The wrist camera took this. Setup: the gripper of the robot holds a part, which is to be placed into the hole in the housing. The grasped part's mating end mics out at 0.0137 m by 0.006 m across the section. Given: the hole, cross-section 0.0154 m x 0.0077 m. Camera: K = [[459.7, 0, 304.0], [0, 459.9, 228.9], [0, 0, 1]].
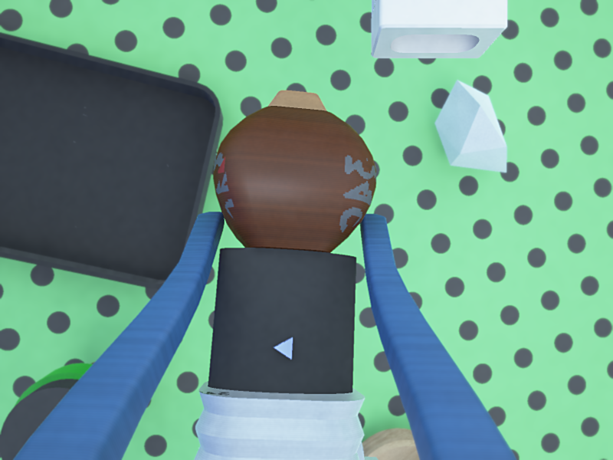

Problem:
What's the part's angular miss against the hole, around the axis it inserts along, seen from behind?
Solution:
7 degrees clockwise
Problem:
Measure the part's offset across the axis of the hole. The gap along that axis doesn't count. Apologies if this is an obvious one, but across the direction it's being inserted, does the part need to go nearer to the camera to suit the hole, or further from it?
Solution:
nearer
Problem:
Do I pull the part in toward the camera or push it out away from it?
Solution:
Pull it in toward the camera, 19.3 mm.
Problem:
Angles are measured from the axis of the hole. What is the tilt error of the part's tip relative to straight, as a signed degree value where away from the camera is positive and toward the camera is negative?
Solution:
+10°
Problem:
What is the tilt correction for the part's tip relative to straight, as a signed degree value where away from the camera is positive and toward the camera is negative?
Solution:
-10°
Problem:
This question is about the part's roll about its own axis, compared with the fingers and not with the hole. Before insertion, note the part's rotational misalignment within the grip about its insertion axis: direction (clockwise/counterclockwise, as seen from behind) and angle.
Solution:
Clockwise, 7°
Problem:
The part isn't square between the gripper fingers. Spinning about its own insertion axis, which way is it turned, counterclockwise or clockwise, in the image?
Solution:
clockwise
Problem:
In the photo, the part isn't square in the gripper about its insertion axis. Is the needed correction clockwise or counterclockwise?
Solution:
Counterclockwise
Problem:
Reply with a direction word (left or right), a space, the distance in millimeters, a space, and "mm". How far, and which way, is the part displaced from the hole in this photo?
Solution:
left 27.1 mm
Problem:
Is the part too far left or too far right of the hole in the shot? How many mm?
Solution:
Left, 27.1 mm
